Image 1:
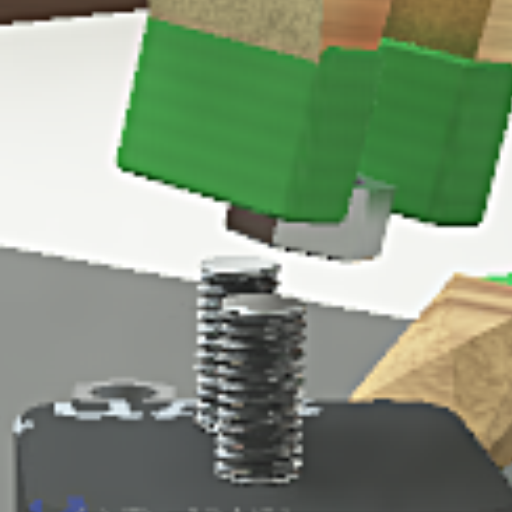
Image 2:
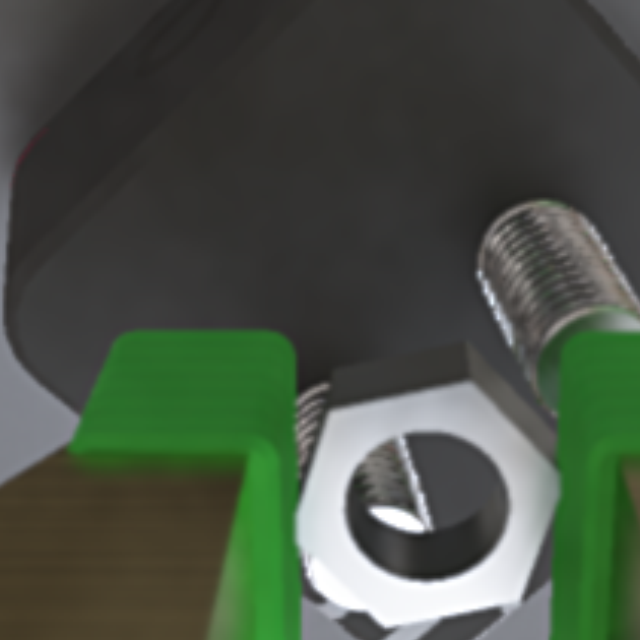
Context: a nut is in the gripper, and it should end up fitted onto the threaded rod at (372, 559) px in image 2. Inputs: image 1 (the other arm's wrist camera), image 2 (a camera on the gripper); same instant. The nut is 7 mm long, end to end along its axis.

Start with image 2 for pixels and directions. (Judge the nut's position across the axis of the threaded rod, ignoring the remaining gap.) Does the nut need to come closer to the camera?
No.
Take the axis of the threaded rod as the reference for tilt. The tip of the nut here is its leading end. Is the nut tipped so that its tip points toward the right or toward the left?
Its tip points toward the right.
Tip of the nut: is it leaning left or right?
Right.
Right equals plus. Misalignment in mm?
4.5 mm
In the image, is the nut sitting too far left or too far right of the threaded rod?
Right
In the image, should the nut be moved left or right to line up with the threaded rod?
Left
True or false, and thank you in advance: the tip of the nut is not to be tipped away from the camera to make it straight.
True
